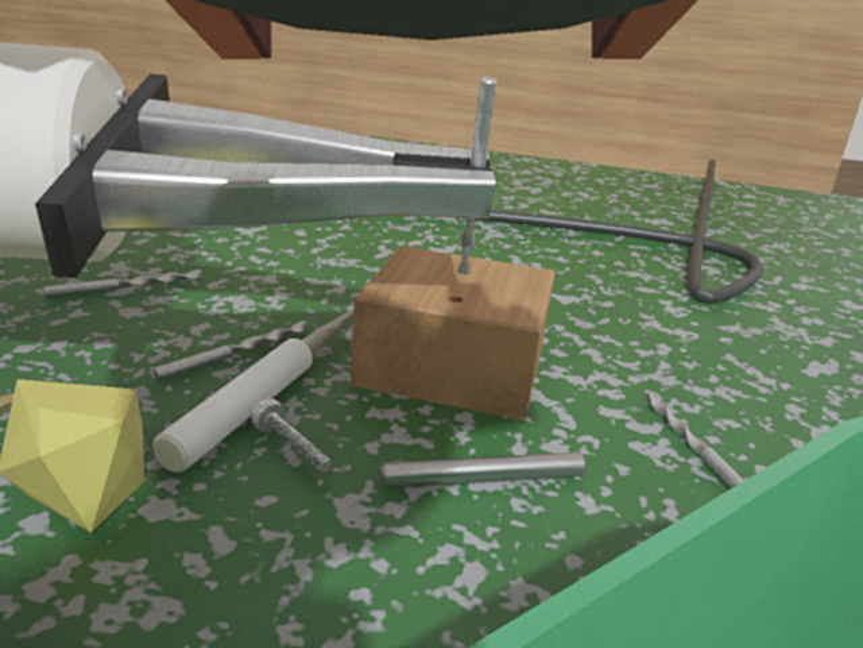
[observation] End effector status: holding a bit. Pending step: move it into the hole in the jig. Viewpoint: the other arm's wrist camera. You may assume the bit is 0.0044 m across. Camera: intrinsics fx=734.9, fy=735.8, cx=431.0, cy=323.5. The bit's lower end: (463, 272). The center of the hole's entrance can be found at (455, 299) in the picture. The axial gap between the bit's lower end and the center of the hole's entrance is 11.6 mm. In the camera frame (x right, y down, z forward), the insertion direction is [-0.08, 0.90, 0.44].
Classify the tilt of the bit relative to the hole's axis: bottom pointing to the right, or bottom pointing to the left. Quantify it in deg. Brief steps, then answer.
Bottom at (463, 272)
50 mm back along its center line: (484, 115)
If it were straight, that would be at (481, 107)
The difference has a component of 3.2 px to the right
At about 3.64 px/mm, that's 3.2 / 3.64 = 0.9 mm
Its upper end leans asin(0.9 / 50) = 1° that way, so its bottom points to the left
Answer: left, 1 degree
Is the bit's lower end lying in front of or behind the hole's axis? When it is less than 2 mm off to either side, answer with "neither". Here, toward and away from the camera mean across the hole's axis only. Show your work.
Bottom at (463, 272), hole at (455, 299)
Gap along the axis ≈ 11.6 mm
Pushed straight in, it lands at (459, 306)
Its miss has a component of 6.8 px toward the viewer
Scale that way ≈ 1.28 px/mm
Offset = 6.8 / 1.28 = 5.3 mm
Answer: in front
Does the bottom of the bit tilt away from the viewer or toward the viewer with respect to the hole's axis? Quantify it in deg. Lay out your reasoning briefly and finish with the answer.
If it were straight, the bit would be seen about 68° from end-on
It's seen about 59° from end-on
Its upper end leans 68 - 59 = 9° toward the viewer, so its bottom points away from the viewer
Answer: away, 9 degrees
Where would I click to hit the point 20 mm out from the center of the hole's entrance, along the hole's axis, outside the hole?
(462, 240)
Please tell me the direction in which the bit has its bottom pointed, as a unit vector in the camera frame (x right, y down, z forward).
[-0.09, 0.81, 0.58]
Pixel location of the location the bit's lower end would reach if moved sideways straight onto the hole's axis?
(459, 265)
